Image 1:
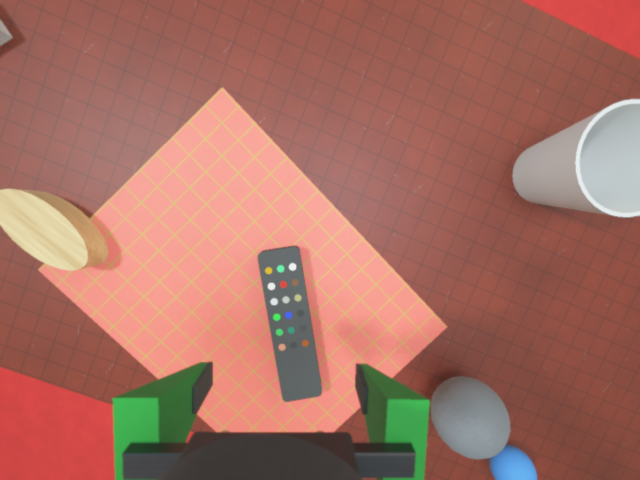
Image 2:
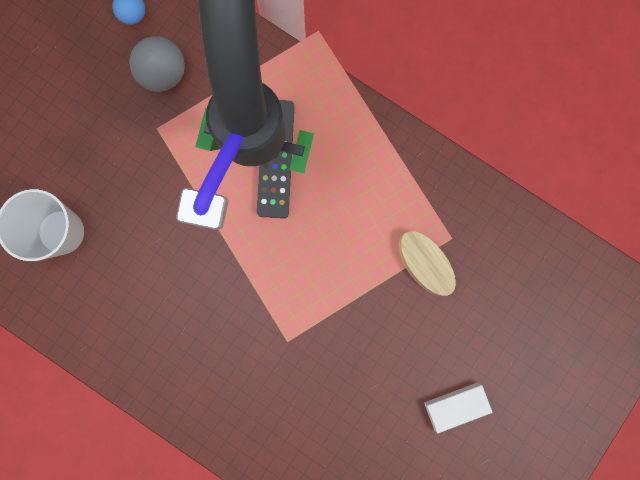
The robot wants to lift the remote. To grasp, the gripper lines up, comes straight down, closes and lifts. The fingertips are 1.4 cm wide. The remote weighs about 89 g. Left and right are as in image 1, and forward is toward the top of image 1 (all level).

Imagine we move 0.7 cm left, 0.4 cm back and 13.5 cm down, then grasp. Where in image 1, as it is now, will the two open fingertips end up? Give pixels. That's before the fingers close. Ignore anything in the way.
(247, 305) and (326, 307)

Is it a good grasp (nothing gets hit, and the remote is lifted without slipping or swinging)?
Yes.

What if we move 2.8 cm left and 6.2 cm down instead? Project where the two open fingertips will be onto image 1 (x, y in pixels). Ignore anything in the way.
(201, 330) and (306, 332)

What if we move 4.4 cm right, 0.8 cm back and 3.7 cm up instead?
(285, 432) and (461, 432)

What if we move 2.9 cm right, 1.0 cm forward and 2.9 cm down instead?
(270, 334) and (390, 336)

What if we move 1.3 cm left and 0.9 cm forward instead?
(189, 358) and (332, 360)
